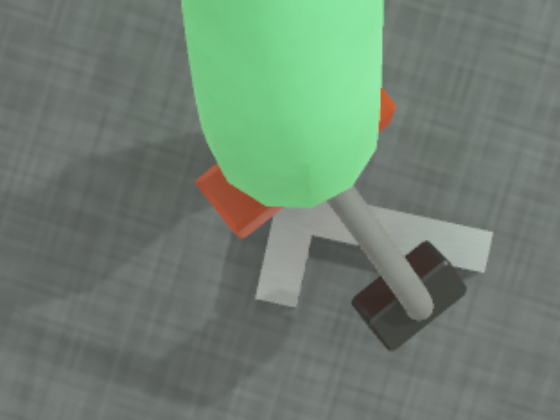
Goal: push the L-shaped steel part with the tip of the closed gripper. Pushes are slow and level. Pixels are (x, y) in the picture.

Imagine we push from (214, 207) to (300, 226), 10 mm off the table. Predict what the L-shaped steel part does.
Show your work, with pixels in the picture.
In the picture, it goes mostly right.
The center of mass is at (356, 239).
The push's line passes through the center of mass.
Pushing right, through the center of mass, slides it with almost no turn.
Answer: It slides along with almost no turn.
